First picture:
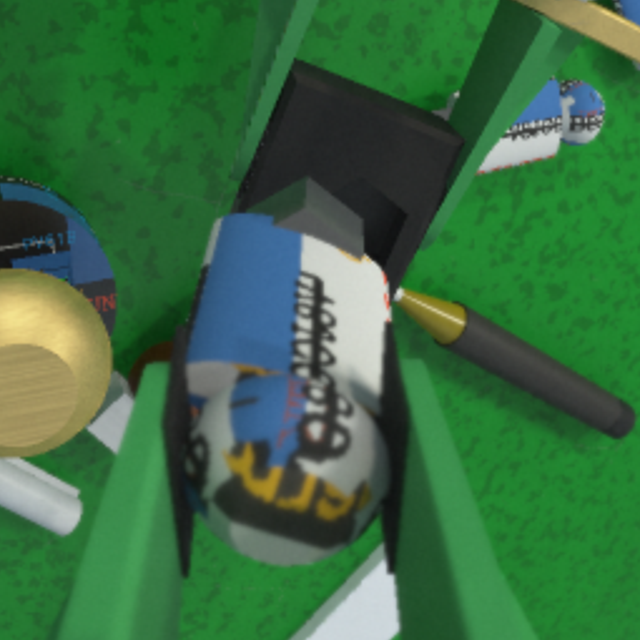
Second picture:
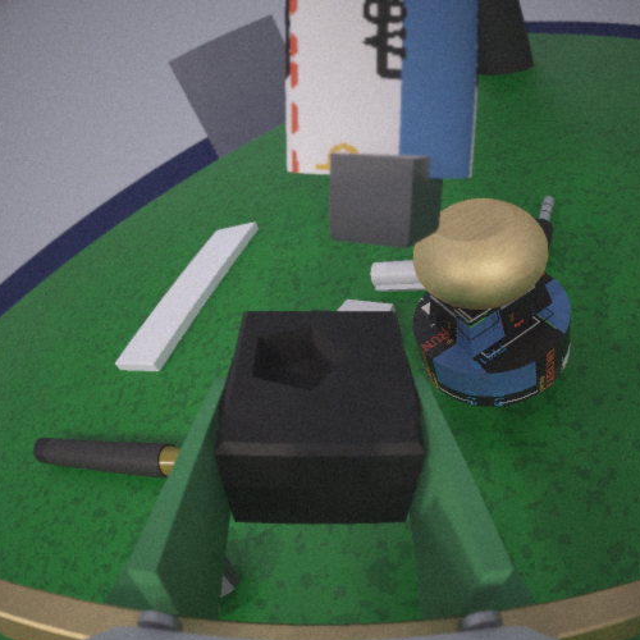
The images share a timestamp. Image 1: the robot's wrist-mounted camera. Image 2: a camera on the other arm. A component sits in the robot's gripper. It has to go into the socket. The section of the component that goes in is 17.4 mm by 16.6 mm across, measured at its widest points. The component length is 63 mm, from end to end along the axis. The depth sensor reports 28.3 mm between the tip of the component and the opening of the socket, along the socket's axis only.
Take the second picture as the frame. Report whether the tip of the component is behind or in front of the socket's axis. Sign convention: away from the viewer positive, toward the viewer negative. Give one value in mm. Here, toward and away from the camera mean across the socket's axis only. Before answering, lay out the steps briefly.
The second picture: leading end at (378, 230), socket at (296, 355)
The first picture: leading end at (303, 228), socket at (356, 227)
Let g be the gap along the axis, d the offset away from the second picture's camera, and s the offset to the right in the second picture
s ≈ 13.4 mm
In the second picture it looks 17.9 mm out along the axis: 0.75 g + 0.65 d - 0.07 s = 17.9
In the first picture it looks -7.9 mm across the axis (right is positive): -0.64 d - 0.77 s = -7.9
Solving: g = 28.4 mm, d = -3.8 mm
Answer: -3.8
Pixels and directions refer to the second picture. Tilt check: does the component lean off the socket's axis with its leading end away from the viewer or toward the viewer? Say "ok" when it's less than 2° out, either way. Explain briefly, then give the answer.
If it were straight, the component would be seen about 65° from end-on
It's seen about 74° from end-on
Its rear end leans 74 - 65 = 9° away from the viewer, so its leading end points toward the viewer
Answer: toward
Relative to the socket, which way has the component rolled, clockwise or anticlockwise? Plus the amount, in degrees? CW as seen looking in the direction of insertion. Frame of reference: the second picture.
0°
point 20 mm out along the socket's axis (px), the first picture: (367, 264)
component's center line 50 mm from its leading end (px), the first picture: (287, 443)
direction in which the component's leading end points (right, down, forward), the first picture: [0.05, -0.51, 0.86]
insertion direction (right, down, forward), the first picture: [-0.01, -0.37, 0.93]
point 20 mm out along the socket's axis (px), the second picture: (292, 264)
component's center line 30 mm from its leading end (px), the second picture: (384, 26)
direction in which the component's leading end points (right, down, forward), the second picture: [0.00, 0.86, 0.51]
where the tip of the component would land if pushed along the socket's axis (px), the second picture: (367, 370)
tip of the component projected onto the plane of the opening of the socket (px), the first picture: (298, 181)
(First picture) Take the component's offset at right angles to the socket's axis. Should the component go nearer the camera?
No
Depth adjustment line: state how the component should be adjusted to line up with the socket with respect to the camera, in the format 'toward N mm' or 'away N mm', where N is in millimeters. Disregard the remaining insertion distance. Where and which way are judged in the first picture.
away 10.8 mm
